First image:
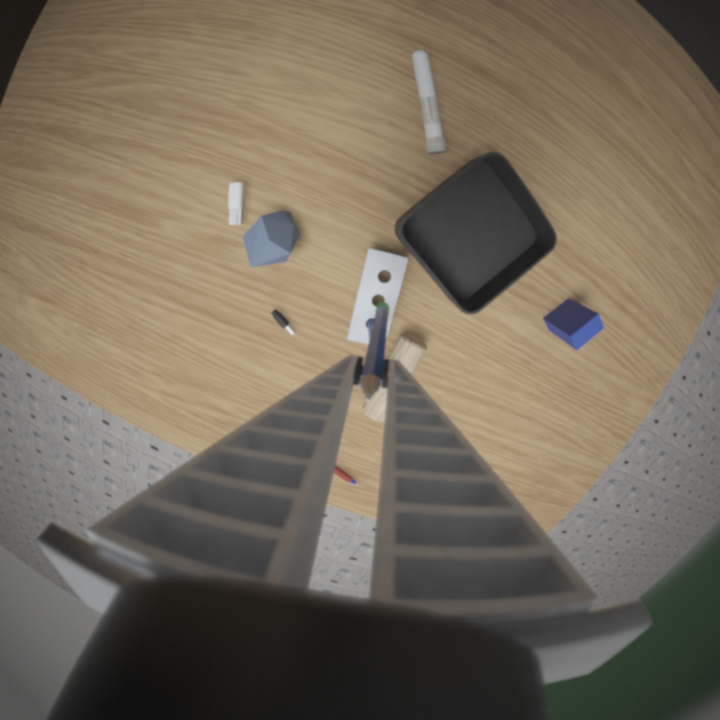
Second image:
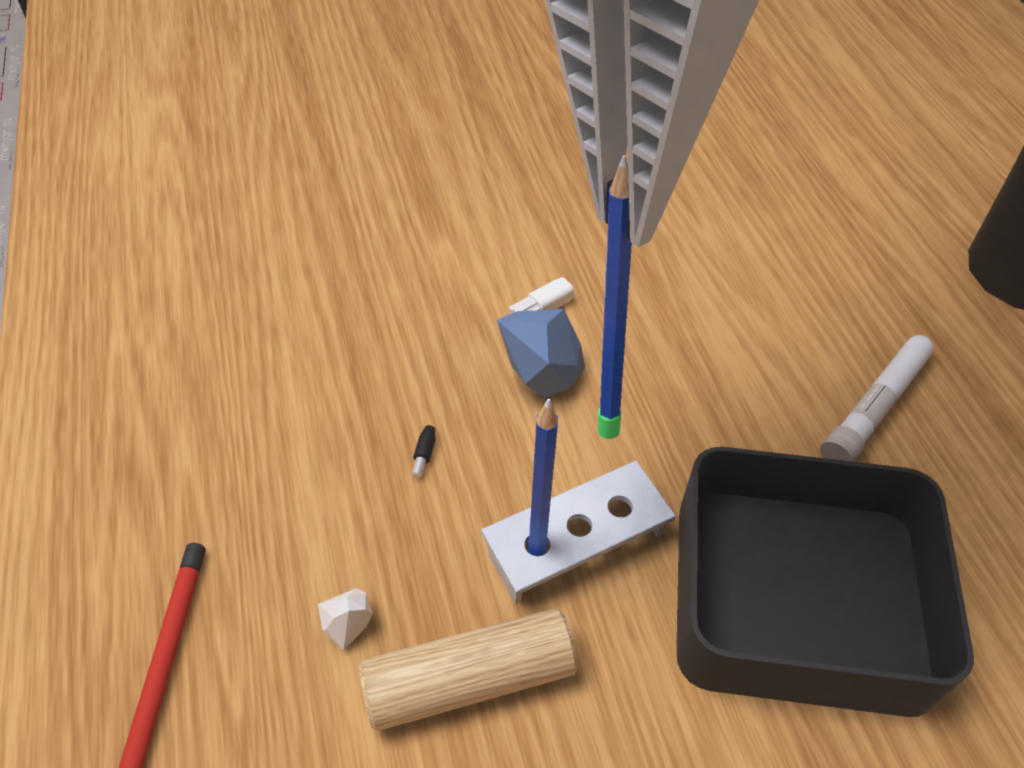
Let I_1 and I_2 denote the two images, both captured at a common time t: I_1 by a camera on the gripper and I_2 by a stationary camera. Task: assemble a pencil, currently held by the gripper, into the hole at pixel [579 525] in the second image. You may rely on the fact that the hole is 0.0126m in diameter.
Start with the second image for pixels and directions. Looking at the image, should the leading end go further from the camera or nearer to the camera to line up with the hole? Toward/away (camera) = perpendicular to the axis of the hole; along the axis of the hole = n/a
nearer

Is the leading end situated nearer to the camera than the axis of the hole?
no

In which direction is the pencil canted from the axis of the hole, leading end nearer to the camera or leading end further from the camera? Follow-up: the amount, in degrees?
nearer, 5°

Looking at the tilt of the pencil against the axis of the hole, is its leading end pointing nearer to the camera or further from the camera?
nearer

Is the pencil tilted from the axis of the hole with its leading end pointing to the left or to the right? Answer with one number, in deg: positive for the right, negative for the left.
4

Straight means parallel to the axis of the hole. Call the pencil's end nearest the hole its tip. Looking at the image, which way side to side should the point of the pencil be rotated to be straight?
Left
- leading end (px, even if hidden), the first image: (382, 307)
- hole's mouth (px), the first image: (378, 300)
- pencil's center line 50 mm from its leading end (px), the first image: (379, 328)
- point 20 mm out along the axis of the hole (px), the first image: (379, 306)
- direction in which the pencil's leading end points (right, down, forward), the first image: [0.07, -0.38, 0.92]
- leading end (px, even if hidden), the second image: (608, 431)
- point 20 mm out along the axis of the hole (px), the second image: (582, 503)
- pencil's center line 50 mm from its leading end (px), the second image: (613, 349)
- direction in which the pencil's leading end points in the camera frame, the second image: [0.04, 0.68, 0.73]
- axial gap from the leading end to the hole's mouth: 67 mm
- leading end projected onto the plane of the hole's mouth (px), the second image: (595, 511)
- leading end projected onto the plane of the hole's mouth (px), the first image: (377, 288)
